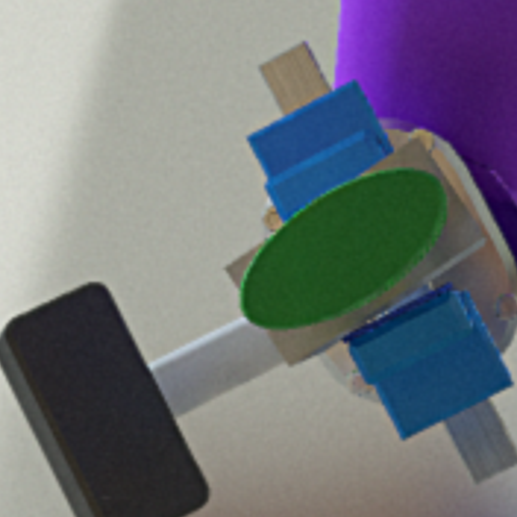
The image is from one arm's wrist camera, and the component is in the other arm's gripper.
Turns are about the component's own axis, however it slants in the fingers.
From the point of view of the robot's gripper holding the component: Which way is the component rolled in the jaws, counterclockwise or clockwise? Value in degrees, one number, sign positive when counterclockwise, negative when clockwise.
-6.5

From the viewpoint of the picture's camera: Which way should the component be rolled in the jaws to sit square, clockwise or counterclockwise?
Clockwise

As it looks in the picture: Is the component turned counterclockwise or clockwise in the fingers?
Counterclockwise
